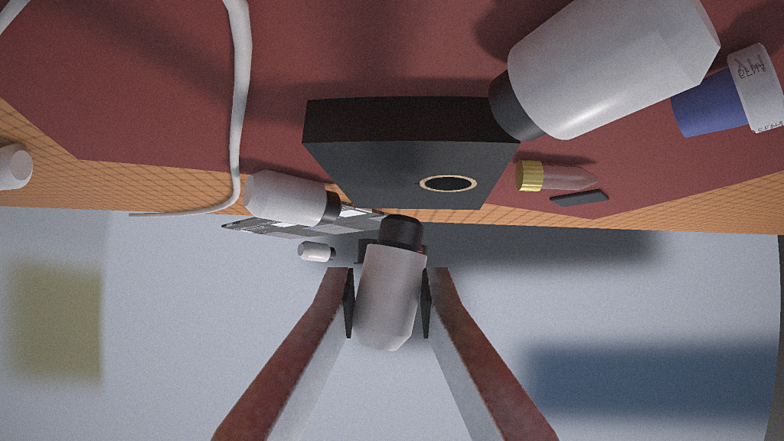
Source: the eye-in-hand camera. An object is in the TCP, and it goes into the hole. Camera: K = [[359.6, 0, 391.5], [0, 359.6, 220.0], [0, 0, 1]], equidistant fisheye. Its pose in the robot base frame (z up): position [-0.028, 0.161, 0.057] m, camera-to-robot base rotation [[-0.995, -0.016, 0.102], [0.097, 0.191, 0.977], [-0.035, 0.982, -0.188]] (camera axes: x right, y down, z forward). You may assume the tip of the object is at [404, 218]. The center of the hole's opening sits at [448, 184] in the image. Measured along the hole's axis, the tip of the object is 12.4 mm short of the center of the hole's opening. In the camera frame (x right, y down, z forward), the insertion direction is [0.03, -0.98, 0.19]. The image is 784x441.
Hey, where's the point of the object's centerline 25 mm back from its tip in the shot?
[391, 277]

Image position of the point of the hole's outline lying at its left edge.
[424, 183]

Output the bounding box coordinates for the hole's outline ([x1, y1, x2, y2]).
[424, 176, 471, 190]

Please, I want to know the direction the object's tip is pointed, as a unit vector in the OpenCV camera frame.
[0.21, -0.96, 0.17]

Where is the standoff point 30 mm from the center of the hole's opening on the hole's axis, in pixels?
[447, 259]

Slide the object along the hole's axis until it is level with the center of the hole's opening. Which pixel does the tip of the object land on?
[405, 189]

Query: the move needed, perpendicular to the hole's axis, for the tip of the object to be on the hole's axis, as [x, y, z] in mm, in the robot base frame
[-17.7, -8.6, 0.0]

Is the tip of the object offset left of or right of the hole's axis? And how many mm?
17.6 mm left

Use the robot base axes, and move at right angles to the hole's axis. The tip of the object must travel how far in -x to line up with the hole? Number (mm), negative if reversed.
+17.7

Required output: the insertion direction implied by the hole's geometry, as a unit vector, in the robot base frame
[0.00, 0.00, -1.00]

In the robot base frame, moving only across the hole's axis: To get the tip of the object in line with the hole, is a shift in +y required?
no

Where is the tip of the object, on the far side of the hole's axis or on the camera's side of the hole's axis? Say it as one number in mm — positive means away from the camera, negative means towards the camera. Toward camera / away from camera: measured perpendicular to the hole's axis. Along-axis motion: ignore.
+8.8

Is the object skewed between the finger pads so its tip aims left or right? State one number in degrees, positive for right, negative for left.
+11.9

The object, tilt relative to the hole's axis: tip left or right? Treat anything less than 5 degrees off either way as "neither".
right
